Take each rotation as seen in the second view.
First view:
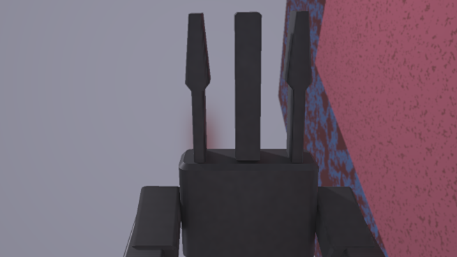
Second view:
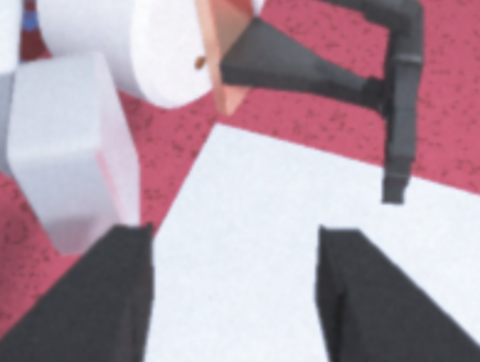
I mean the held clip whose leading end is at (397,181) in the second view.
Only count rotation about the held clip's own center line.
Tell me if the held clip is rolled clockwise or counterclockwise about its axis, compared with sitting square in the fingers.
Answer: Clockwise
